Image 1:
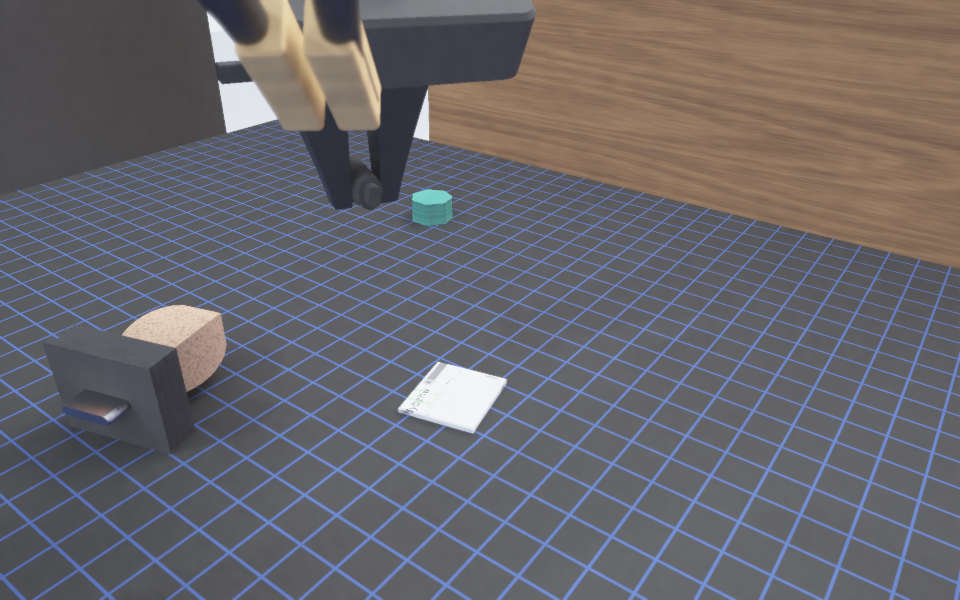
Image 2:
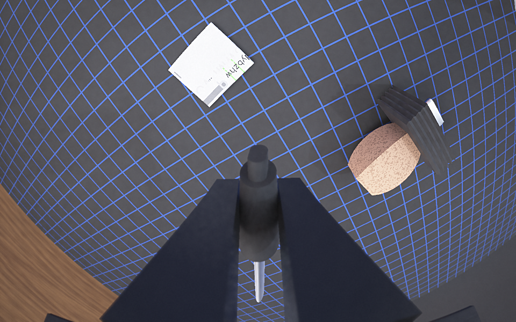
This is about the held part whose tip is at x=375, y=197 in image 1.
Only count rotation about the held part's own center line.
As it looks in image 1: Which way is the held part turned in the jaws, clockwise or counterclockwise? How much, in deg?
8° clockwise
